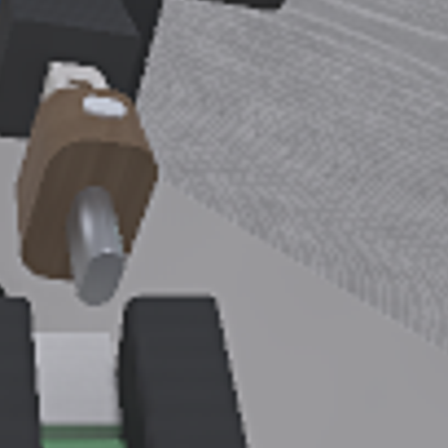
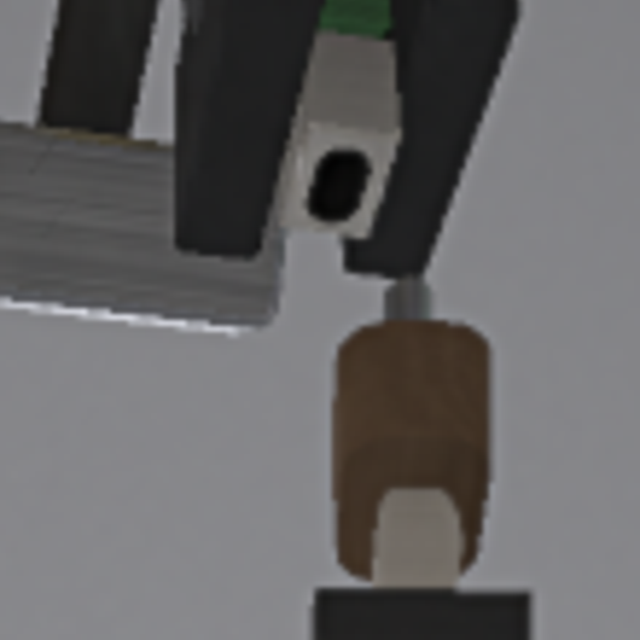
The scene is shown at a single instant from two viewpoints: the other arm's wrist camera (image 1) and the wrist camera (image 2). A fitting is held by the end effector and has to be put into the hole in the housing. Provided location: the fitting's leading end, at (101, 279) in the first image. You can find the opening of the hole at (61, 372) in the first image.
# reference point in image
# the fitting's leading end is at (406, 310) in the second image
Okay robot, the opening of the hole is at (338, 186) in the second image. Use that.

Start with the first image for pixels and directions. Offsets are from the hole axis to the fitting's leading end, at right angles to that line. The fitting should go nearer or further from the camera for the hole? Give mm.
Nearer, 1 mm.

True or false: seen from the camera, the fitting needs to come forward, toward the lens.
True

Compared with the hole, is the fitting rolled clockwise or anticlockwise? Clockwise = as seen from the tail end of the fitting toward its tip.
Anticlockwise

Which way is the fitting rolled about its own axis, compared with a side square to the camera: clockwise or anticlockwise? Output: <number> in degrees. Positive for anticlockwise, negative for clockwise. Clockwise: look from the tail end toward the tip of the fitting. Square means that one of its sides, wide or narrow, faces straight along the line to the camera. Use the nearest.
+25

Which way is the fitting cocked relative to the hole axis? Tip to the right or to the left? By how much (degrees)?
Right, 3°

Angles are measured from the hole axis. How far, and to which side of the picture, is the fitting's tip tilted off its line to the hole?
3° to the right

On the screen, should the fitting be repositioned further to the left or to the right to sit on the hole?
It should be repositioned further to the left.
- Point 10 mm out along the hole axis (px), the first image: (53, 291)
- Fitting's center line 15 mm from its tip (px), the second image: (410, 470)
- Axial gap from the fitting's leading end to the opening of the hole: 12 mm
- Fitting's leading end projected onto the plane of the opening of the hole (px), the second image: (397, 191)
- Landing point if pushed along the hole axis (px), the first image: (114, 375)

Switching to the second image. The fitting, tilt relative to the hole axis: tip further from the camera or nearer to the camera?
Further

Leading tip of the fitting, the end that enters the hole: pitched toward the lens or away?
Away
